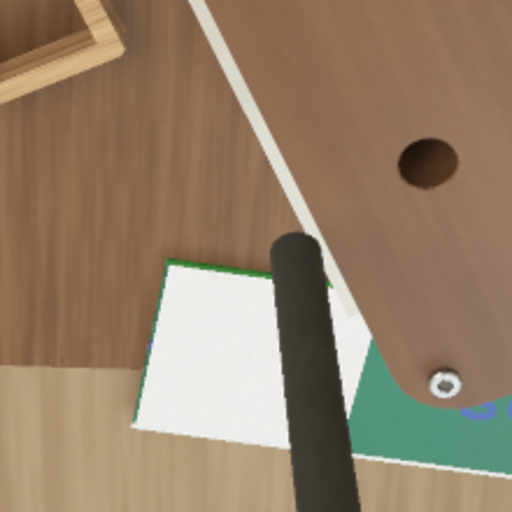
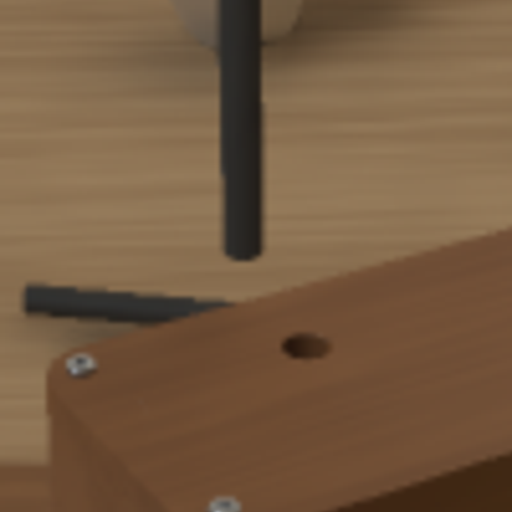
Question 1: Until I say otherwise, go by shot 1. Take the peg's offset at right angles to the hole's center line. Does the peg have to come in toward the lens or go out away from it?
in
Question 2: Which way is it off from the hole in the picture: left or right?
Left
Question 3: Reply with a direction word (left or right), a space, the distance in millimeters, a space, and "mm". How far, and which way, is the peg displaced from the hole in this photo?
left 16.3 mm
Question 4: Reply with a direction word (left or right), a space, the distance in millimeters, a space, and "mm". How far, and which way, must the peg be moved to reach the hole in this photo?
right 16.3 mm
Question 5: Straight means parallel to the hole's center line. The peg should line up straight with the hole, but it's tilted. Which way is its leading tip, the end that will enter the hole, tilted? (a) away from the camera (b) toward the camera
b
